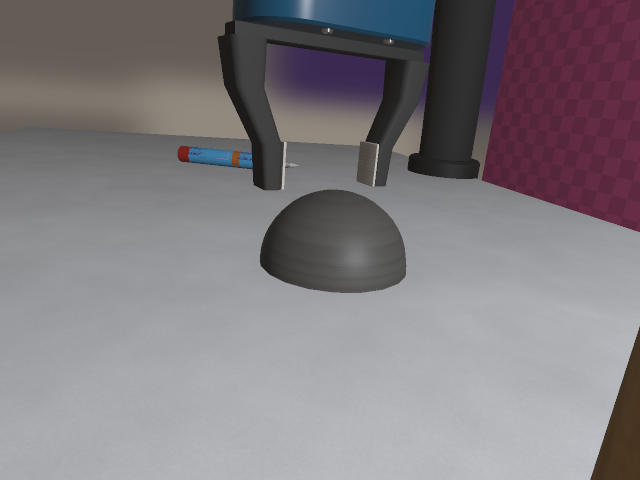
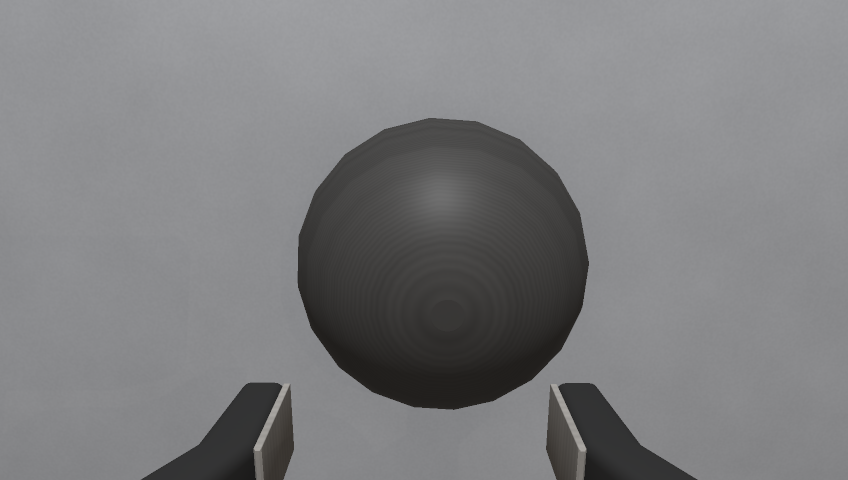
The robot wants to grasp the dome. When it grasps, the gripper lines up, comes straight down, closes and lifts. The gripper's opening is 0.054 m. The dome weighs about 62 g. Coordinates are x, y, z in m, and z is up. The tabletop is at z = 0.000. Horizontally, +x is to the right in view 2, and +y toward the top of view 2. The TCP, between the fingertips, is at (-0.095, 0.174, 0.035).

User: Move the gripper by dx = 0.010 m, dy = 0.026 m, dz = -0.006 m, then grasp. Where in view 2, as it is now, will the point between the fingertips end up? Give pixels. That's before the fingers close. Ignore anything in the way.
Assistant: (465, 292)

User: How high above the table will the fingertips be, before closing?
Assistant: 0.029 m

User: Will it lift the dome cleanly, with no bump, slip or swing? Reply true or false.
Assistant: false
